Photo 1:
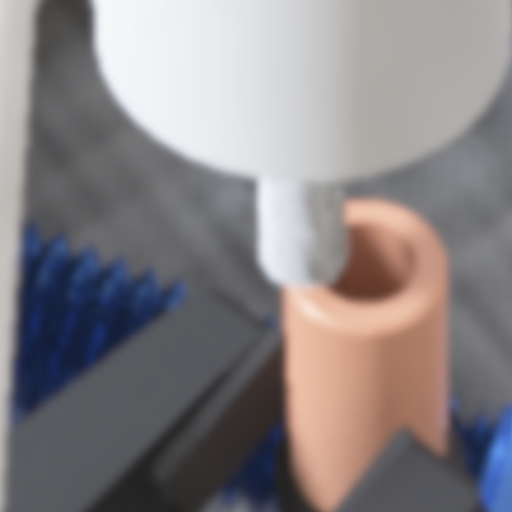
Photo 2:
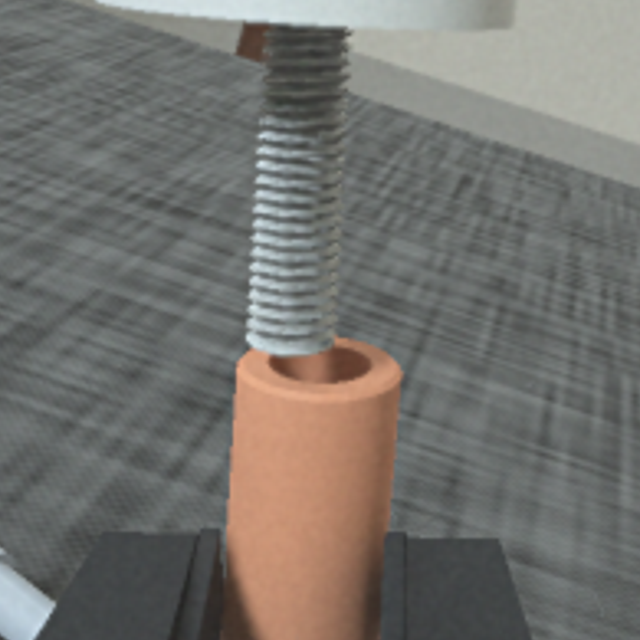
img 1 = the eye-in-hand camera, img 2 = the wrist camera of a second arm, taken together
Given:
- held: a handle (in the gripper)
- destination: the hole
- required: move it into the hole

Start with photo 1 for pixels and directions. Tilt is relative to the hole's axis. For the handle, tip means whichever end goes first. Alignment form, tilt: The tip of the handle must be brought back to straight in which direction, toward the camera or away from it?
The tip must be brought back 3° away from the camera.

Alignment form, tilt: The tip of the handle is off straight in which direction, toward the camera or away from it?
The tip is off straight by 3° toward the camera.

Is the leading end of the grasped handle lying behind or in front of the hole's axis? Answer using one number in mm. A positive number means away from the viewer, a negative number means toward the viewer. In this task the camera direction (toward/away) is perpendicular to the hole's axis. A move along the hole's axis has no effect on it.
-1.9
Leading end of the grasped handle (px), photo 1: (303, 257)
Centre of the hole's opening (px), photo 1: (365, 262)
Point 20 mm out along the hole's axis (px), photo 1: (361, 68)
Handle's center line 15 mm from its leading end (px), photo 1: (302, 103)
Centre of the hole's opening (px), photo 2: (320, 363)
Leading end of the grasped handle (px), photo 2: (290, 343)
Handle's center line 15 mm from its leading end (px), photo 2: (303, 119)
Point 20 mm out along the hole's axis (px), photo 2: (340, 82)
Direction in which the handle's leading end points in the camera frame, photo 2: [-0.07, 0.99, 0.09]
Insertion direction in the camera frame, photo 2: [-0.09, 0.99, 0.14]
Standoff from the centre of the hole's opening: 3.0 mm
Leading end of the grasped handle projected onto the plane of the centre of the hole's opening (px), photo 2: (287, 385)
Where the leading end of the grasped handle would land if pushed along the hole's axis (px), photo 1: (304, 284)

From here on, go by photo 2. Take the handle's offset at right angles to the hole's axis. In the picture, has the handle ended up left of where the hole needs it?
Yes

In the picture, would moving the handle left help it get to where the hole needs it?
No
